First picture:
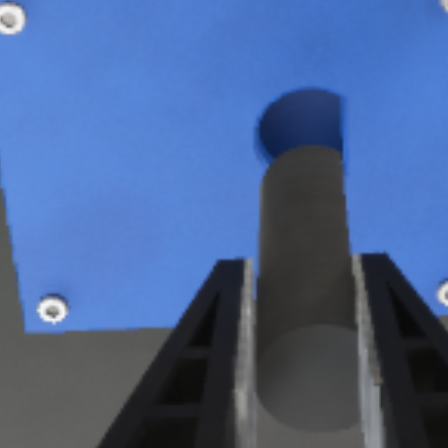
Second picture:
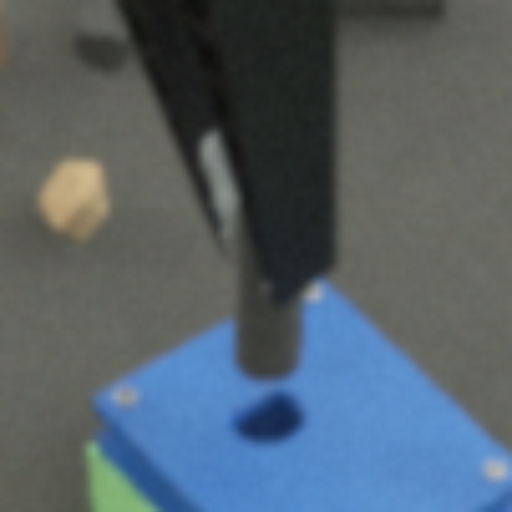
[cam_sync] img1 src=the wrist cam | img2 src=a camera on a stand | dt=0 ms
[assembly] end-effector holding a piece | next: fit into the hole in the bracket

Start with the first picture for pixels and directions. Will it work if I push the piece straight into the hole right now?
Yes. It's lined up and straight, so guide it straight in.
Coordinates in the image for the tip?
(312, 191)
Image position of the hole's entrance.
(310, 138)
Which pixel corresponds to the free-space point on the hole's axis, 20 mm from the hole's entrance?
(314, 202)
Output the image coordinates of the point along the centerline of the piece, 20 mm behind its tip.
(316, 269)
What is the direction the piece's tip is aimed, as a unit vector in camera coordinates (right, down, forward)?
[-0.01, -0.42, 0.91]
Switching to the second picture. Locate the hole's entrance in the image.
(266, 413)
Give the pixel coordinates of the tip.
(267, 357)
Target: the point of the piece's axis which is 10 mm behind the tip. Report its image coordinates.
(268, 323)
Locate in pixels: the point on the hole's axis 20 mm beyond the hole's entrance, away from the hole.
(267, 347)
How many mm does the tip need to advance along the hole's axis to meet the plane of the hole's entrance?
17 mm
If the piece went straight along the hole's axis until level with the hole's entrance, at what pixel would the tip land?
(266, 414)
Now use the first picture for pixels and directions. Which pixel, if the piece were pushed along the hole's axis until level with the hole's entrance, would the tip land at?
(309, 137)
